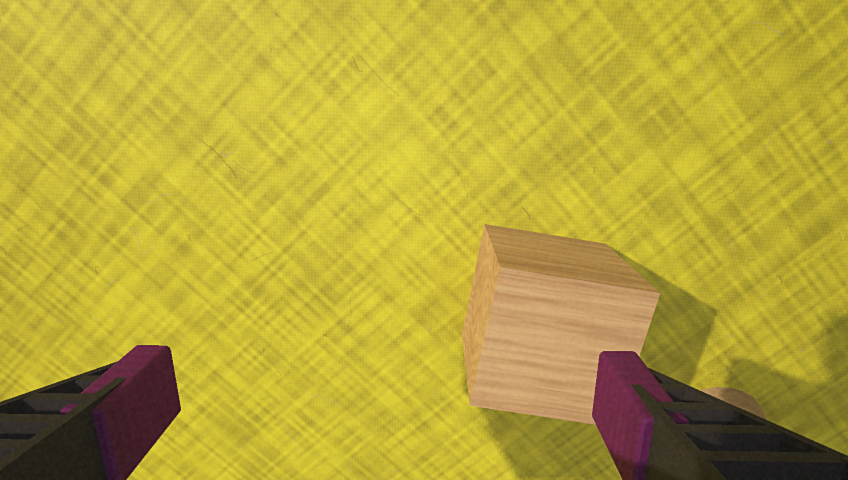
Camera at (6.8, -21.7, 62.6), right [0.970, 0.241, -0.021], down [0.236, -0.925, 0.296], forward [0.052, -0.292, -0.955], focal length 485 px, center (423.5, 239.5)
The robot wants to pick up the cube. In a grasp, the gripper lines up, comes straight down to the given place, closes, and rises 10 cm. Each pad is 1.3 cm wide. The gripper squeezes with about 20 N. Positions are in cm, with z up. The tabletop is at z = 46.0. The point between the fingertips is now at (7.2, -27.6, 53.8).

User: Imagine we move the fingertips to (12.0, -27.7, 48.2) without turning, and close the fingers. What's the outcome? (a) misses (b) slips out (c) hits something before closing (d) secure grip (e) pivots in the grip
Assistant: d

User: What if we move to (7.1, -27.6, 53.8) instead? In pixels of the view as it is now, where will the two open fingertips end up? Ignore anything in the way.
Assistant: (172, 377) and (590, 383)

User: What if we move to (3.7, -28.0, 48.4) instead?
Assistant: (151, 266) and (426, 269)

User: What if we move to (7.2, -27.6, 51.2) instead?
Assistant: (227, 321) and (563, 325)

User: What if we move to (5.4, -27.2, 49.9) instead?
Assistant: (183, 276) and (492, 279)
